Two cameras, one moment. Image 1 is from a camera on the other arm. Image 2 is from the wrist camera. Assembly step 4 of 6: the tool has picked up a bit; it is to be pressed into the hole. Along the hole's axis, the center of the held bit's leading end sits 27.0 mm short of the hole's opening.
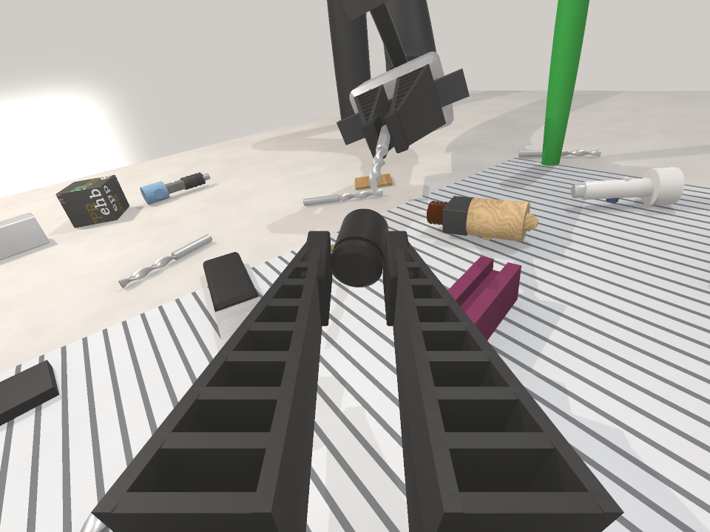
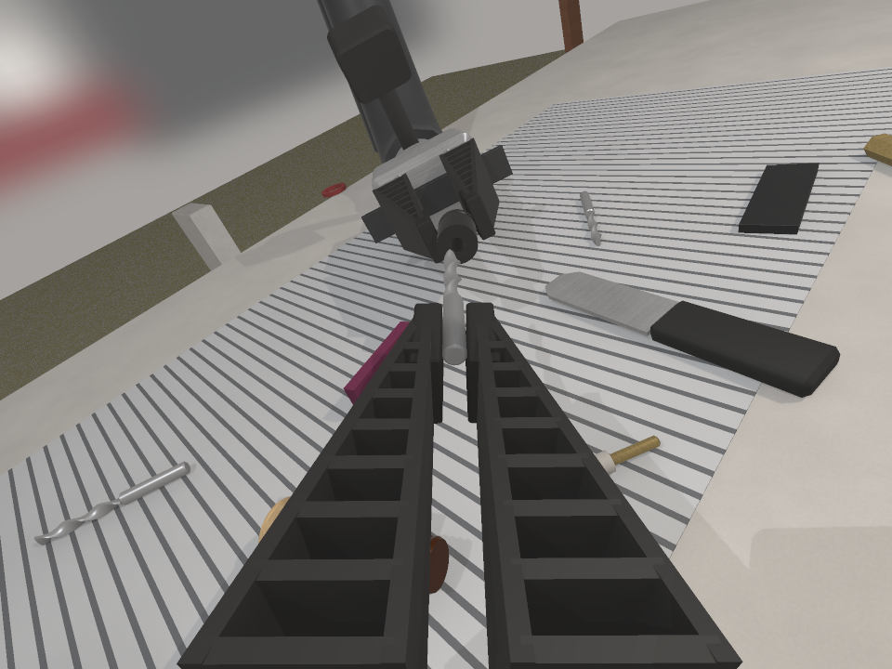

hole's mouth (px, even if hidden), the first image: (365, 229)
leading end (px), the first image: (373, 184)
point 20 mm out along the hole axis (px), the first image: (371, 204)
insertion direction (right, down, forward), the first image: [-0.15, 0.61, -0.78]
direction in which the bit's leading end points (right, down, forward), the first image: [-0.14, 0.62, -0.77]
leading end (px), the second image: (451, 256)
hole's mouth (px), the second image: (457, 244)
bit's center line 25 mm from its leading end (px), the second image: (452, 283)
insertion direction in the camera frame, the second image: [0.00, -0.51, 0.86]
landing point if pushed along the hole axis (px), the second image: (451, 233)
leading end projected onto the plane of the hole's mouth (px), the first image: (365, 216)
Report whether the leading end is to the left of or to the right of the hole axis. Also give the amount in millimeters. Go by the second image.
2 mm left
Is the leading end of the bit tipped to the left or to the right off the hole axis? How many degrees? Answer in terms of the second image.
1 degree left
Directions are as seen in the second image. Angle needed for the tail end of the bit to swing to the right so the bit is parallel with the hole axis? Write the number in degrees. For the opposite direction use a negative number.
-1
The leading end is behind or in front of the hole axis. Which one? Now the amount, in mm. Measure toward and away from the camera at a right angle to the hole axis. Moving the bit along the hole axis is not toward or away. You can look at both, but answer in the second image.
5 mm in front
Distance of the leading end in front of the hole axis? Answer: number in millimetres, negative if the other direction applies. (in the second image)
5
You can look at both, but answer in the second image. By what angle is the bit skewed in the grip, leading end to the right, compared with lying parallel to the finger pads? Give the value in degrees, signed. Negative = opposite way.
-1
